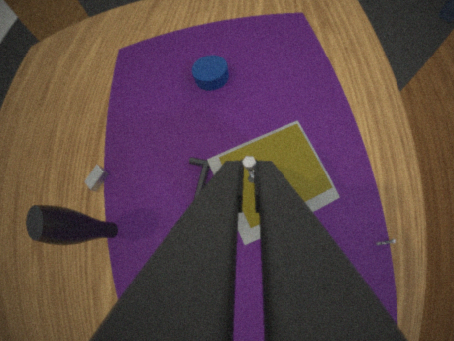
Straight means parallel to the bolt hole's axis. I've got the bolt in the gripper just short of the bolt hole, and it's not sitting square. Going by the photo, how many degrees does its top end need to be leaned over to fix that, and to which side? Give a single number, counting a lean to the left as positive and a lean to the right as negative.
-3°
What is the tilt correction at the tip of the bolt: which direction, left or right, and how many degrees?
Left, 3°
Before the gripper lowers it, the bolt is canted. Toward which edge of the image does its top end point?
Left
